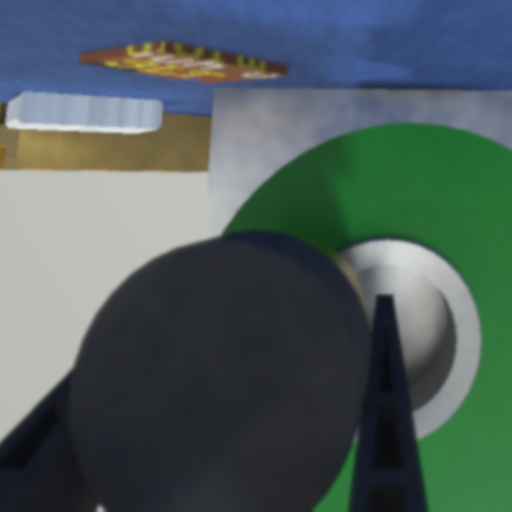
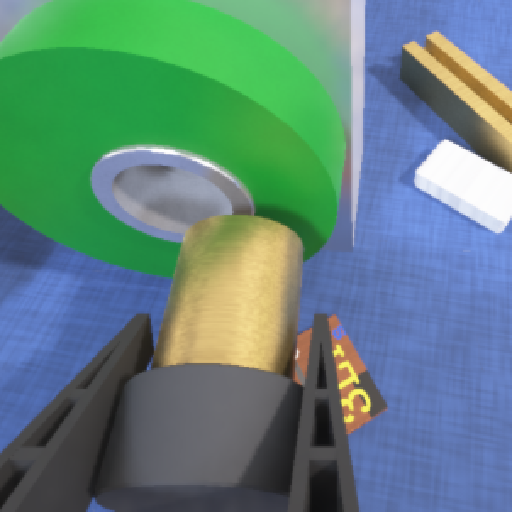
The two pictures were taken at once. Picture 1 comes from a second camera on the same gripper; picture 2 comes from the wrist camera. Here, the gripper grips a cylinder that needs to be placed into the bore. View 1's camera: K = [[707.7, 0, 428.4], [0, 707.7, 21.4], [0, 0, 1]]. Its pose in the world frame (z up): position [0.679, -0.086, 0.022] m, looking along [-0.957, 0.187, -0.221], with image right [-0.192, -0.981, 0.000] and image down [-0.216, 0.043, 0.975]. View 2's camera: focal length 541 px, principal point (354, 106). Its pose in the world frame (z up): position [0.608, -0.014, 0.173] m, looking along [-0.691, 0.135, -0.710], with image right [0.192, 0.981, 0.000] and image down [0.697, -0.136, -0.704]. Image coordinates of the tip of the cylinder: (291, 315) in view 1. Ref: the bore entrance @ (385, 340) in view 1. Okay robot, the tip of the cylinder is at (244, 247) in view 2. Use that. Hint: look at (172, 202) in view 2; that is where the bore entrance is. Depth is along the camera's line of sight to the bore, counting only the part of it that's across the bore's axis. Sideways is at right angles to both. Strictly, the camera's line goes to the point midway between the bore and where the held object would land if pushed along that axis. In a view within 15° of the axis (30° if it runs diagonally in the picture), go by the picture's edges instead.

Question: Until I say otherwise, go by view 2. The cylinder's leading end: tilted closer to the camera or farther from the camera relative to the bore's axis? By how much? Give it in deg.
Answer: farther, 2°

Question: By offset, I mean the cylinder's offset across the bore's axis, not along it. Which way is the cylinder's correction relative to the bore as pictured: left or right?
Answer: Left

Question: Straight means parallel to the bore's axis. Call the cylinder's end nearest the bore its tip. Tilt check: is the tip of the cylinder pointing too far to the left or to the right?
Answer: left

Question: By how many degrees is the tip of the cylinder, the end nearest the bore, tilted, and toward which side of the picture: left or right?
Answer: 5° to the left

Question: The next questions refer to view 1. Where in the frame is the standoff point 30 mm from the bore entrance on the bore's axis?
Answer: (390, 377)

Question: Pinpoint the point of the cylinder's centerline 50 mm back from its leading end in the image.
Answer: (223, 383)

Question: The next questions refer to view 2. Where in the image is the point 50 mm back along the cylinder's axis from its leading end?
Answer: (206, 479)

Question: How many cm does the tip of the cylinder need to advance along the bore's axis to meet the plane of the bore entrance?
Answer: 0.8 cm

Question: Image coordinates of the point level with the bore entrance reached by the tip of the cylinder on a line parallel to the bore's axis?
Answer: (250, 222)

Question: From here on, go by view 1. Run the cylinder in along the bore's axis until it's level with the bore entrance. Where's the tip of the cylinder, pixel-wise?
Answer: (295, 308)
